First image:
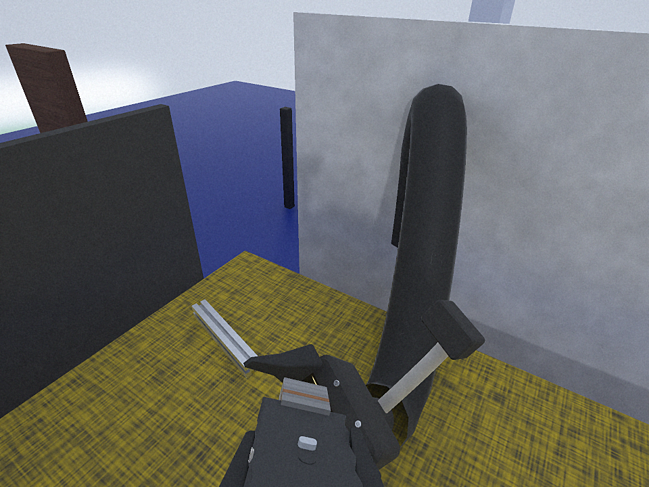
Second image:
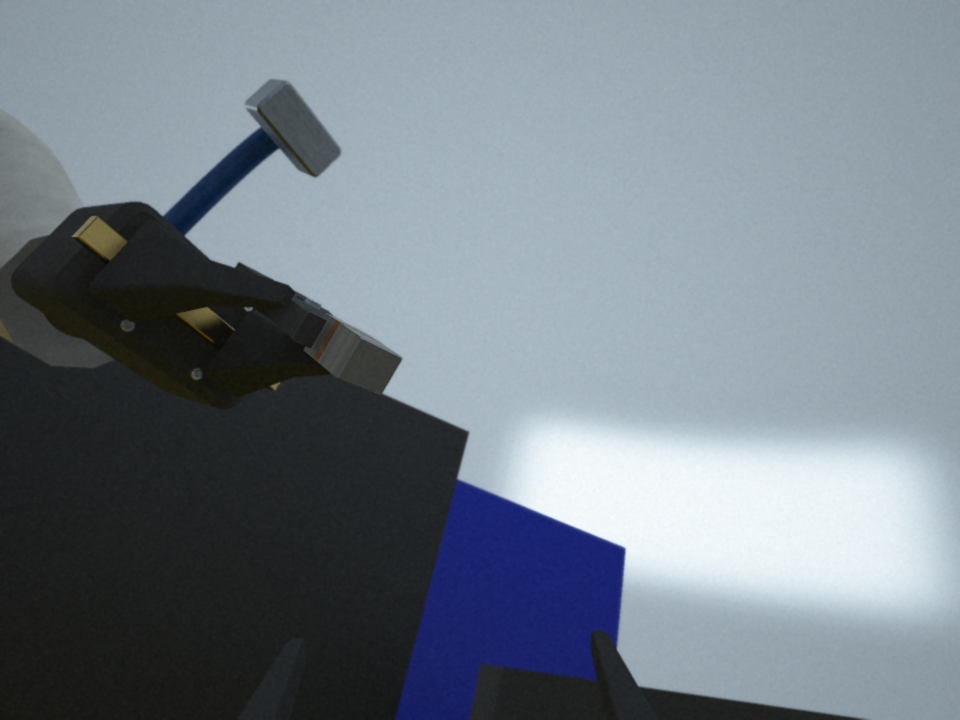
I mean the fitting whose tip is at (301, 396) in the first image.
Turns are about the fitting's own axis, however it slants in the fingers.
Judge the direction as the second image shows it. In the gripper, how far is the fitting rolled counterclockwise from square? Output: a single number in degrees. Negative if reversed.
+16
